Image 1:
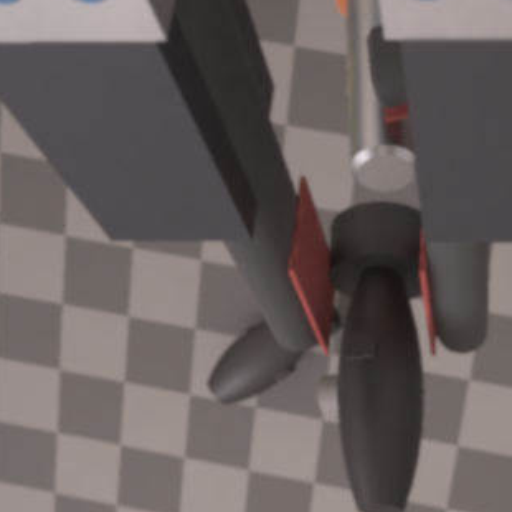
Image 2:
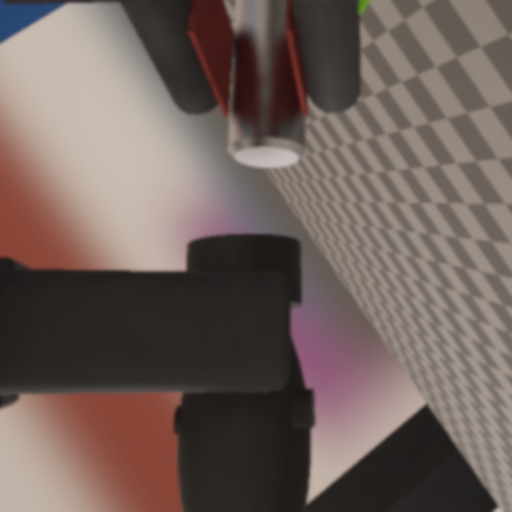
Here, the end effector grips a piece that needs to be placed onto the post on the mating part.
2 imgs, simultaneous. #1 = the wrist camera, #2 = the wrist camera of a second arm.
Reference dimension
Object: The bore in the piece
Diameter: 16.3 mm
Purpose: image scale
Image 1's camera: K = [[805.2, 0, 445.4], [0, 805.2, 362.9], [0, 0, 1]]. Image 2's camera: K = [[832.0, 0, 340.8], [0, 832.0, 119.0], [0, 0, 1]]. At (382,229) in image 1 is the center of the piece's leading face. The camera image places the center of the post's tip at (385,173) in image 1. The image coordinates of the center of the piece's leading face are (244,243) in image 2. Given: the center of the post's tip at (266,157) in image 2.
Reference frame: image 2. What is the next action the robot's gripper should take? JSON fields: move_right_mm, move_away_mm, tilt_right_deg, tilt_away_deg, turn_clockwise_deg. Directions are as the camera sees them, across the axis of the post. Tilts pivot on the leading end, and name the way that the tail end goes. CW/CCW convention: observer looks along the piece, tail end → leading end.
{"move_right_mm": 3.5, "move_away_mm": -0.6, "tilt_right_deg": -3, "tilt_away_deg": -3, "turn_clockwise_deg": 0}
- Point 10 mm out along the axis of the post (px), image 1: (387,212)
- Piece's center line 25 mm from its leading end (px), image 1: (381,342)
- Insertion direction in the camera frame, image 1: [-0.07, -0.91, 0.42]
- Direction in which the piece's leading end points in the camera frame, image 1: [-0.02, -0.93, 0.37]
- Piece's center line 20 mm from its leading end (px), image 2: (244,355)
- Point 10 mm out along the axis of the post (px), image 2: (264,208)
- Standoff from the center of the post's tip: 16.6 mm
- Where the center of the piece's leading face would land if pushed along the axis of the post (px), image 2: (248,158)
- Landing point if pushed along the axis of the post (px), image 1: (379,163)
